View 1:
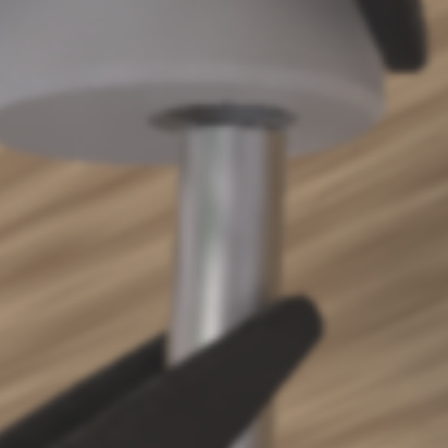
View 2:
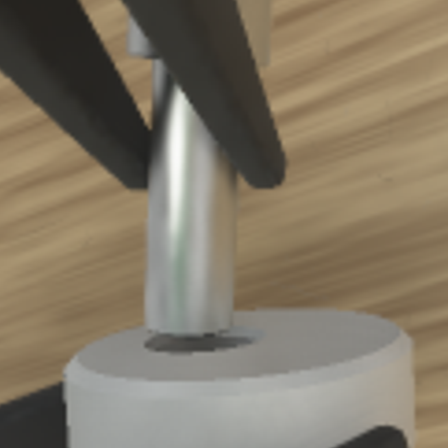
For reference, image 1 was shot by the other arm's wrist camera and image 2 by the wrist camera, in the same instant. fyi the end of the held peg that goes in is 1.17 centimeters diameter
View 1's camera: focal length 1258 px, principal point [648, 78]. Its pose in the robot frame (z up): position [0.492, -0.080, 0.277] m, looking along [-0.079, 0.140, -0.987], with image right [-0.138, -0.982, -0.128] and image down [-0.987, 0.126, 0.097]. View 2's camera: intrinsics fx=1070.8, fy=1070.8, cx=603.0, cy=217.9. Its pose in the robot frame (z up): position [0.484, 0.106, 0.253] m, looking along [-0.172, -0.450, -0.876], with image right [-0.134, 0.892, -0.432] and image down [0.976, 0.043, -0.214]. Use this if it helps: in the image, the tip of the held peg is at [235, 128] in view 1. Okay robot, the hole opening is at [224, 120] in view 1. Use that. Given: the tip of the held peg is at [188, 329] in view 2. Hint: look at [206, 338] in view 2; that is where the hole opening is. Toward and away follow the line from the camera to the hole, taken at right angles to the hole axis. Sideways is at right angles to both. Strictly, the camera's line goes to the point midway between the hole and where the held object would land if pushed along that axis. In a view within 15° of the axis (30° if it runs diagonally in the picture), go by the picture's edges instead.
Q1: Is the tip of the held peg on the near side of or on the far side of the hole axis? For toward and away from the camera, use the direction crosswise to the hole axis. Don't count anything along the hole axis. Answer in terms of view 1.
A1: near side
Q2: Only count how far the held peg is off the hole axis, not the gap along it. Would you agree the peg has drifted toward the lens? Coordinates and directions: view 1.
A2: Yes
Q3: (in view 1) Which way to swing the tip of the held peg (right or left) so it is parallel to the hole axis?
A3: left
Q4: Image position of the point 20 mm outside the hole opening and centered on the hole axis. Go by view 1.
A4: [225, 296]
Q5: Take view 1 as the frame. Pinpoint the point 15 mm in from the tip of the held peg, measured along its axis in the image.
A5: [227, 262]
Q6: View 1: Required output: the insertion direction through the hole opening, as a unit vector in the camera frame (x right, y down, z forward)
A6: [-0.09, -0.97, 0.25]
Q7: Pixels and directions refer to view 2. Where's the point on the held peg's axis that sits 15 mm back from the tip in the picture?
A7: [192, 223]
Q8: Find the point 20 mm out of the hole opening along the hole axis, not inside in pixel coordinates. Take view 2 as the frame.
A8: [197, 197]
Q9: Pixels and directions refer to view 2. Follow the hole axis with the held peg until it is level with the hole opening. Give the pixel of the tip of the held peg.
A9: [189, 339]
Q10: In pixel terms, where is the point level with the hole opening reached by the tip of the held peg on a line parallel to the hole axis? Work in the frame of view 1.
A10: [235, 116]
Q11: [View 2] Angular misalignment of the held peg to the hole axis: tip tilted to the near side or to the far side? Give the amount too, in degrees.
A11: 2° to the far side
